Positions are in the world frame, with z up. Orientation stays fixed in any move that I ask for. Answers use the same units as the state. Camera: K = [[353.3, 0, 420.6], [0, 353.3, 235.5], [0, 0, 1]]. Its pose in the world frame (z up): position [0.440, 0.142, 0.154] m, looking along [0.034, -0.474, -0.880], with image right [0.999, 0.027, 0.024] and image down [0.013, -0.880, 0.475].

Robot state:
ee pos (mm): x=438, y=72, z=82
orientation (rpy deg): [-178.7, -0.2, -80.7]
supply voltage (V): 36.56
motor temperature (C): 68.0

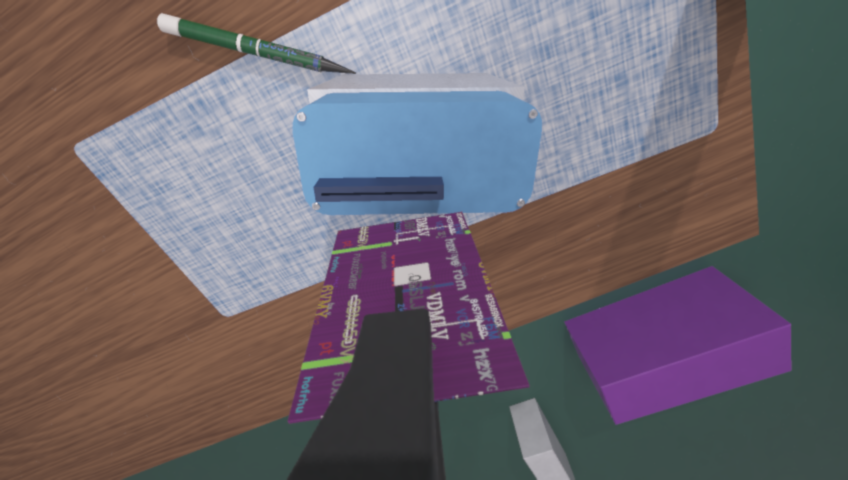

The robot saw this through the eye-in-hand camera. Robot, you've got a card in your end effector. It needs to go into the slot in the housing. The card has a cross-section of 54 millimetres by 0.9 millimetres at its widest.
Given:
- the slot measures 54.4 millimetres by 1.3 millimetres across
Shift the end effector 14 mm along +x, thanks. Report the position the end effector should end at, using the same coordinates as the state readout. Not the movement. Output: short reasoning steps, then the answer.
Now at x=438, y=72, z=82
Move by x=14, y=0, z=0
x: 438 + 14 = 452
y: 72 + 0 = 72
z: 82 + 0 = 82
So: x=452, y=72, z=82
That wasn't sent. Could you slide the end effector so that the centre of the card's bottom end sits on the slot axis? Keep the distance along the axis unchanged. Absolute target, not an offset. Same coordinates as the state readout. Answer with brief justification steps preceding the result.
Now at x=438, y=72, z=82
Move by x=-10, y=5, z=0
x: 438 - 10 = 428
y: 72 + 5 = 77
z: 82 + 0 = 82
So: x=428, y=77, z=82
